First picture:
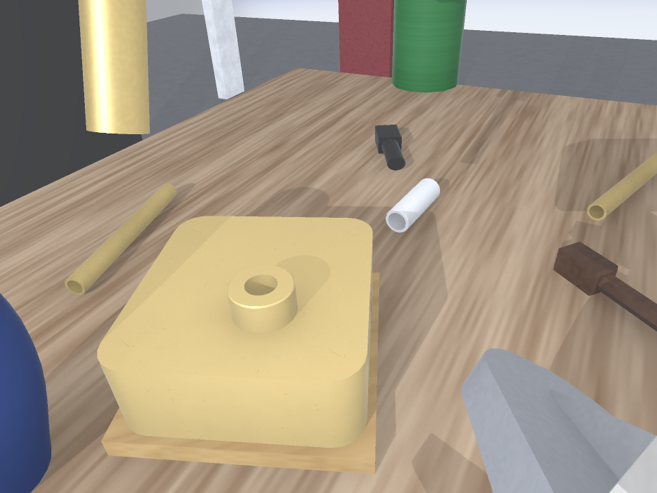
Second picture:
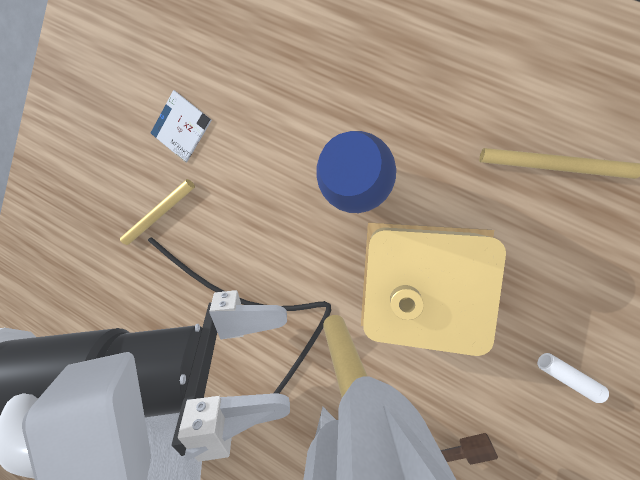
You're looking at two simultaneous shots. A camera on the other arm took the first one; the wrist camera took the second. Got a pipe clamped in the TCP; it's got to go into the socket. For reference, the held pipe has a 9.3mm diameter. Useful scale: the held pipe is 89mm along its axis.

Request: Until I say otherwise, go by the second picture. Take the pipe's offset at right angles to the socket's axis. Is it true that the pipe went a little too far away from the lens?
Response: No

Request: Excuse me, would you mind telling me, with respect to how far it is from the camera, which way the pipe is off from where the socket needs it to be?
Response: Too near the camera

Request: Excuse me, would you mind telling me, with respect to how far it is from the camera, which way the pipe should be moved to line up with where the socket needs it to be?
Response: Farther from the camera

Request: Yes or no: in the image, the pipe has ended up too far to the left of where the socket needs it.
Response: Yes

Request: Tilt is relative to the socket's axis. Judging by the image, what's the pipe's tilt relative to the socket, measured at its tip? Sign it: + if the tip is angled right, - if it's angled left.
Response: -19°

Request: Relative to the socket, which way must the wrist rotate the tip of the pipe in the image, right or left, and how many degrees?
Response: Right, 19 degrees

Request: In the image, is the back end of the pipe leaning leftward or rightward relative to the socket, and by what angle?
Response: Rightward, 19°

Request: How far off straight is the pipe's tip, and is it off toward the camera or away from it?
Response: 6°, toward the camera

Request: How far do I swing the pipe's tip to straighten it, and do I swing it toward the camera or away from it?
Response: 6°, away from the camera
